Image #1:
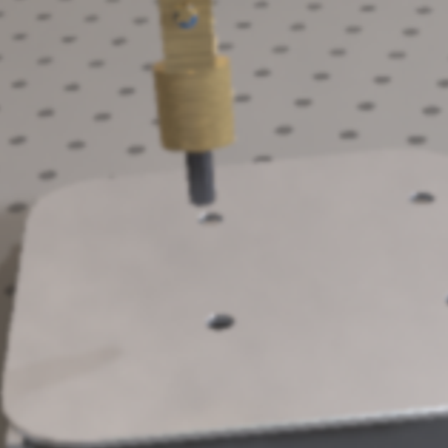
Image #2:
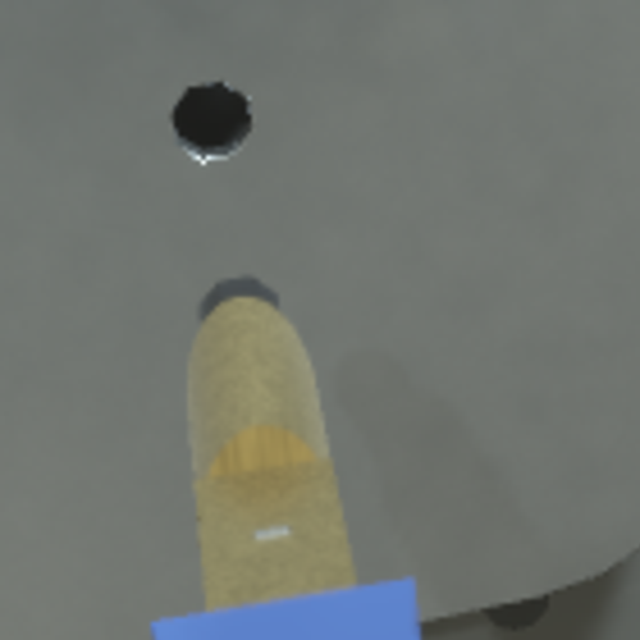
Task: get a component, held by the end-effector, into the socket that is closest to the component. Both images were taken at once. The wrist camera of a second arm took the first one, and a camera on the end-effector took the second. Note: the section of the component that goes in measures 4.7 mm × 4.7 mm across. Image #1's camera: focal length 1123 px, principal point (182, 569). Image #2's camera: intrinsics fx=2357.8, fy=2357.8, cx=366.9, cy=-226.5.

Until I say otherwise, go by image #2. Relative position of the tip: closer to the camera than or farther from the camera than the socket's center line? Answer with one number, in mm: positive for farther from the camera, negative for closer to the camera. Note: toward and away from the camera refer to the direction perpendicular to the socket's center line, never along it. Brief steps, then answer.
Image #2: tip at (239, 312), socket at (211, 121)
Image #1: tip at (202, 200), socket at (220, 321)
Let g be the gap along the axis, d the offset away from image #2's camera, and s the offset to the right in image #2
s ≈ 0.1 mm
In image #2 it looks 11.3 mm out along the axis: 0.38 g + 0.92 d = 11.3
In image #1 it looks 21.9 mm out along the axis: 0.84 g + 0.02 d - 0.54 s = 21.9
Solving: g = 26.1 mm, d = 1.5 mm
Answer: 1.5
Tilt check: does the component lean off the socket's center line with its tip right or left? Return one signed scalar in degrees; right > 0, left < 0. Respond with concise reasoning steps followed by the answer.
Tip at (239, 312)
30 mm back along its center line: (282, 609)
If it were straight, that would be at (279, 609)
The difference has a component of 3.0 px right
At about 21.54 px/mm, that's 3.0 / 21.54 = 0.1 mm
Its back end leans asin(0.1 / 30) = 0° that way
Answer: 0
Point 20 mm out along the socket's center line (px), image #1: (212, 229)
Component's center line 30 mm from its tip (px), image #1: (188, 29)
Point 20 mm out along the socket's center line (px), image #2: (228, 246)
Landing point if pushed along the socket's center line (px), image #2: (216, 139)
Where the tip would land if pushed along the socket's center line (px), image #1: (213, 322)
